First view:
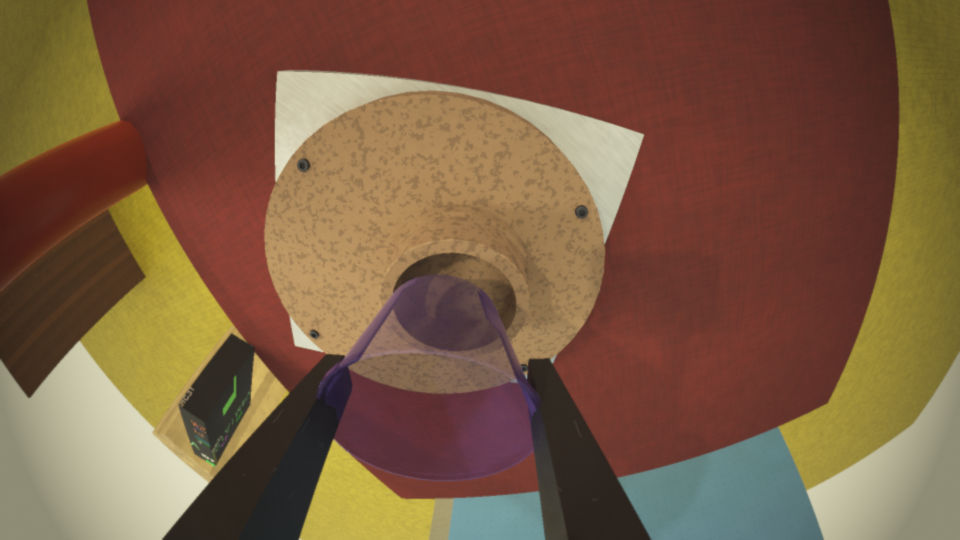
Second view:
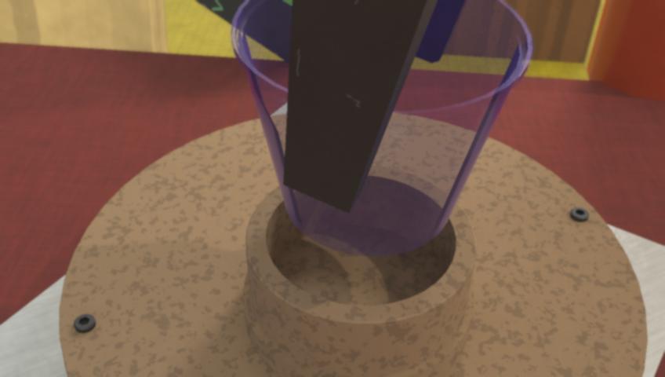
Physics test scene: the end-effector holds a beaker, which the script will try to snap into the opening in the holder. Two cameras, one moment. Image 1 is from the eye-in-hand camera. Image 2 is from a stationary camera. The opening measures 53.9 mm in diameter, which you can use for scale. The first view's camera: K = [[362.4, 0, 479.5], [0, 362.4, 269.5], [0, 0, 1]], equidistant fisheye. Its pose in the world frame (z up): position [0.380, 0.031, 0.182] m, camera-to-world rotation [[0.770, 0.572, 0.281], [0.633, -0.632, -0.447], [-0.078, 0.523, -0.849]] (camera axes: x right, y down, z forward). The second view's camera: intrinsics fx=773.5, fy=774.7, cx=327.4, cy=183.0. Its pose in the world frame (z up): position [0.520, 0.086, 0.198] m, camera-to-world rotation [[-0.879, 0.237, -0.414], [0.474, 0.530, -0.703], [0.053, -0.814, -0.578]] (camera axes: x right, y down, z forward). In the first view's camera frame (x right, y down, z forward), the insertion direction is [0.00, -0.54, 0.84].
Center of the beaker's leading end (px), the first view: [441, 322]
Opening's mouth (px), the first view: [453, 307]
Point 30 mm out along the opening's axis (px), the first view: [449, 358]
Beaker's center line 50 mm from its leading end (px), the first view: [429, 425]
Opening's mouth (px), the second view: [360, 234]
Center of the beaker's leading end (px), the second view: [367, 196]
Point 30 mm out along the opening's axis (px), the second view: [364, 148]
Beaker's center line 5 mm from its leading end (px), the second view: [368, 183]
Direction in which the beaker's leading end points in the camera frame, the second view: [-0.03, 0.76, 0.64]
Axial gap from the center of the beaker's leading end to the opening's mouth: 10.2 mm
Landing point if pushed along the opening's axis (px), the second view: [366, 224]
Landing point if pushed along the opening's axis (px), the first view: [443, 307]
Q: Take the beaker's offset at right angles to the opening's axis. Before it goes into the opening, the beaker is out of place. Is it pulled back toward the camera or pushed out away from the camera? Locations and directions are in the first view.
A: Pushed out
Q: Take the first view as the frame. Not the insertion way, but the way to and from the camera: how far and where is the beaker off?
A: 0.7 mm too far from the camera
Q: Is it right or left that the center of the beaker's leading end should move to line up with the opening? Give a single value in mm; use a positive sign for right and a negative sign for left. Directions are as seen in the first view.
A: 4.5
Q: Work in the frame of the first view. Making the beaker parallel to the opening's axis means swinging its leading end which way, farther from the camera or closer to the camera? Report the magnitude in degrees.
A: Closer, 1.3°
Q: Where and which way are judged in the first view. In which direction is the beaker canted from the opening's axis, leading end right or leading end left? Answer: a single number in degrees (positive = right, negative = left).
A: -0.3
